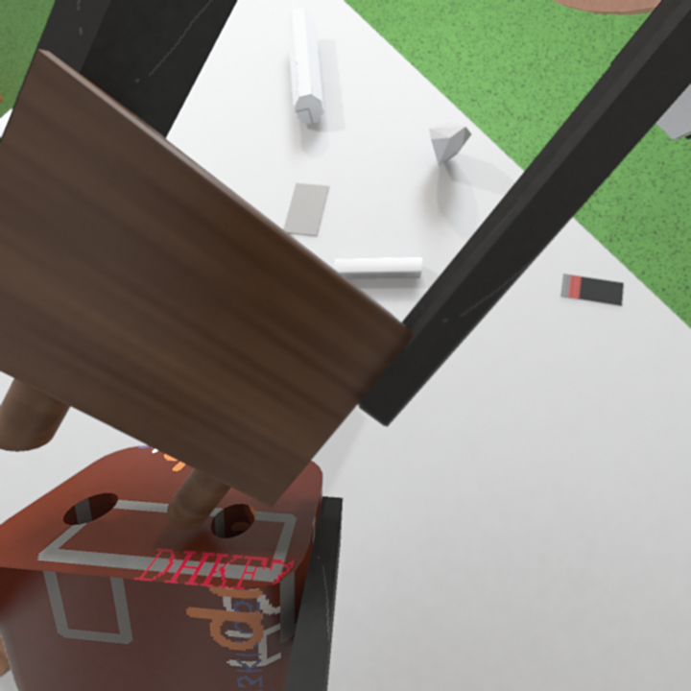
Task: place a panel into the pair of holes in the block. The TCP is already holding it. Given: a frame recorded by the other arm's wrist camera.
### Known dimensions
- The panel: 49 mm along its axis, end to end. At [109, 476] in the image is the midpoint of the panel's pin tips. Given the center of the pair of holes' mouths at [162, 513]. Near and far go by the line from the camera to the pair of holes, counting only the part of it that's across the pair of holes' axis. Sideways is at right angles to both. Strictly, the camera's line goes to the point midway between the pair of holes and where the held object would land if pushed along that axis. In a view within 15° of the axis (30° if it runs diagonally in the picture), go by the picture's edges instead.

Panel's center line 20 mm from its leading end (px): [167, 387]
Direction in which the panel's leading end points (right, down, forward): [-0.60, 0.77, 0.19]
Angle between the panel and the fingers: 0°
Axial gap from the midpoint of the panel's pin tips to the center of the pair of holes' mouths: 11 mm
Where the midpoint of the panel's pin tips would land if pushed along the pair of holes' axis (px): [118, 532]
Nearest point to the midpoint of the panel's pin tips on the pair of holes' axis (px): [156, 462]
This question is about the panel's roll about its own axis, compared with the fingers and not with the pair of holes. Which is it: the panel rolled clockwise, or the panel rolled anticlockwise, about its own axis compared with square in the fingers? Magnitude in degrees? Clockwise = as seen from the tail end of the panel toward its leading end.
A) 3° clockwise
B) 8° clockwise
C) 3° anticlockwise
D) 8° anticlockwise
D
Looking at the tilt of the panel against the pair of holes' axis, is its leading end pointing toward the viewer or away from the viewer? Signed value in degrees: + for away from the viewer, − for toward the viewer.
25
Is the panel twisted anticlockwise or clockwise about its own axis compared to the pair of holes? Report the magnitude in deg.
8° anticlockwise
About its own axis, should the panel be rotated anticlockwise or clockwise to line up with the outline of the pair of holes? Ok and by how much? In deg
8° clockwise
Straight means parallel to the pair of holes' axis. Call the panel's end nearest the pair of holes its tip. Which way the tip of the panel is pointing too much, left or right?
It points too much to the left.
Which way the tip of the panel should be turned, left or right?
It should be turned to the right.
